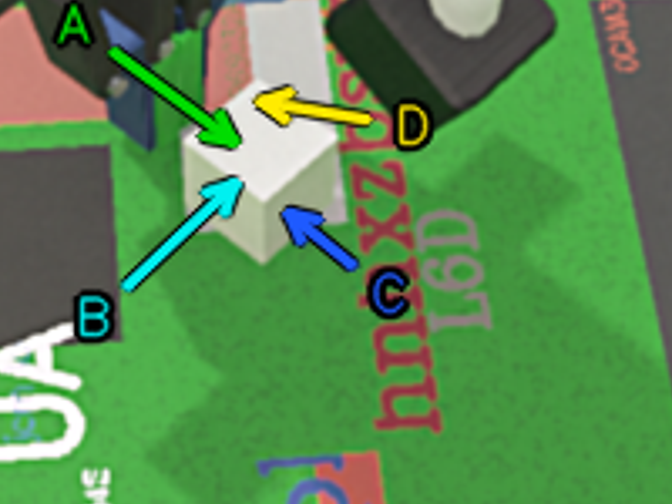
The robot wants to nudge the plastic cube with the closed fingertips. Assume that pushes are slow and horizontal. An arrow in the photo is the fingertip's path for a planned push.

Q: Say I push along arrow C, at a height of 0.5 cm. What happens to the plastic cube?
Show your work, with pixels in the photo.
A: The push goes from (351, 265) to (288, 213).
In the photo, it goes mostly left.
The center of mass is at (260, 171). Projected to the push's height, it's at (260, 190).
The push's line passes through the center of mass.
Pushing left, through the center of mass, slides it with almost no turn.
Answer: It slides along with almost no turn.
